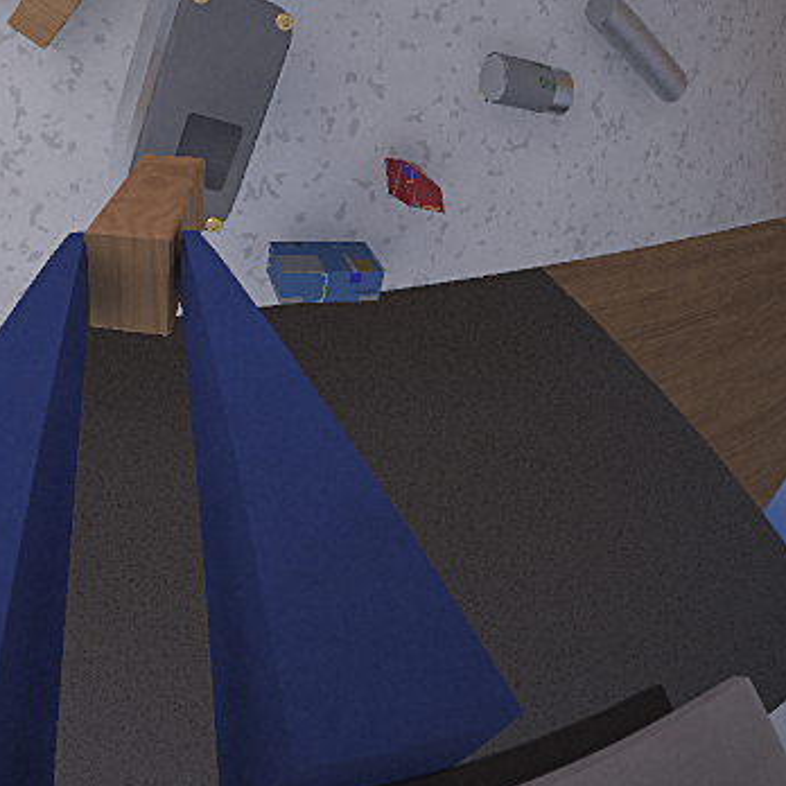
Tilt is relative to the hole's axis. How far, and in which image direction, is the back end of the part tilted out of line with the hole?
12° to the left
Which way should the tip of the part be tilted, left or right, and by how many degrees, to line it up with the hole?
Left, 12 degrees
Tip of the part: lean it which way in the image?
Left
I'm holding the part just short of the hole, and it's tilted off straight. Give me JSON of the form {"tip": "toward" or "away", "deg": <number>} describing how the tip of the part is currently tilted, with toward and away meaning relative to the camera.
{"tip": "away", "deg": 7}
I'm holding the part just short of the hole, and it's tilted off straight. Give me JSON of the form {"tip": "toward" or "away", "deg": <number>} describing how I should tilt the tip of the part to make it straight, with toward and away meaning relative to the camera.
{"tip": "toward", "deg": 7}
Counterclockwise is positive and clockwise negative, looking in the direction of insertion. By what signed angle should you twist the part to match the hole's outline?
-16°
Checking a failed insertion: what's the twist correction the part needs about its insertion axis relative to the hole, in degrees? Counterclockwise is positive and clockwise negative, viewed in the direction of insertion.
-16°
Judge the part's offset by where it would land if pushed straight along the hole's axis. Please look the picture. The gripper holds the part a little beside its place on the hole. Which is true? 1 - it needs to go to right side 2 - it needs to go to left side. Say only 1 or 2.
1
